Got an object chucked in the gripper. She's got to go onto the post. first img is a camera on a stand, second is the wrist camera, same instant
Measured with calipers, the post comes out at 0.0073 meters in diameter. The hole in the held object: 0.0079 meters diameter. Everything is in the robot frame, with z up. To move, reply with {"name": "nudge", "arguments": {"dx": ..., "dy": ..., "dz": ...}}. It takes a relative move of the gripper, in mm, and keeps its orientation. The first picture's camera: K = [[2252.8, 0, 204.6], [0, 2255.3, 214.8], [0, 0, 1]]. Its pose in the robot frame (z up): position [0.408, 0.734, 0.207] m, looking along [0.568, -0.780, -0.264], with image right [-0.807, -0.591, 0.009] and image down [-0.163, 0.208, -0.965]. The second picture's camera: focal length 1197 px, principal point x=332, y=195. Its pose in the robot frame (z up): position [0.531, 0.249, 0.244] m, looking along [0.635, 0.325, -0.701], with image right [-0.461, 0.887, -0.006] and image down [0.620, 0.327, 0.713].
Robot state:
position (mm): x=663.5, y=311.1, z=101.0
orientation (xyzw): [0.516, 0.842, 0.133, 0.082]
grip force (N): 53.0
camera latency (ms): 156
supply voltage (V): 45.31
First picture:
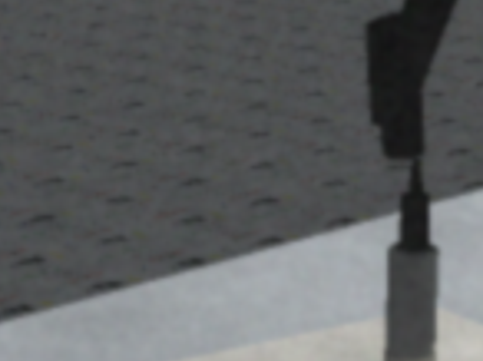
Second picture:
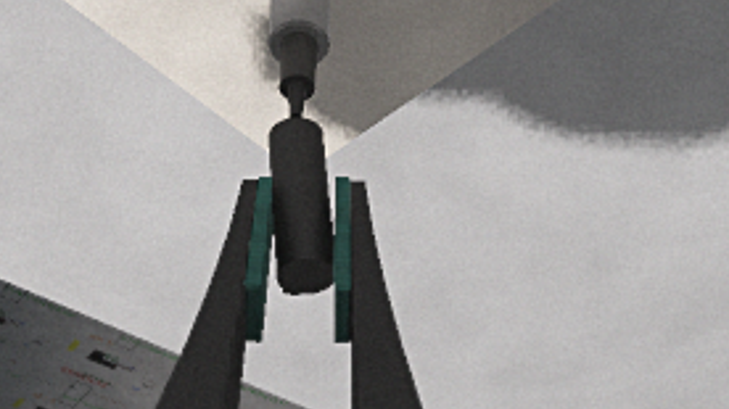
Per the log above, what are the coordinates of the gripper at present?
x=663.5, y=311.1, z=101.0
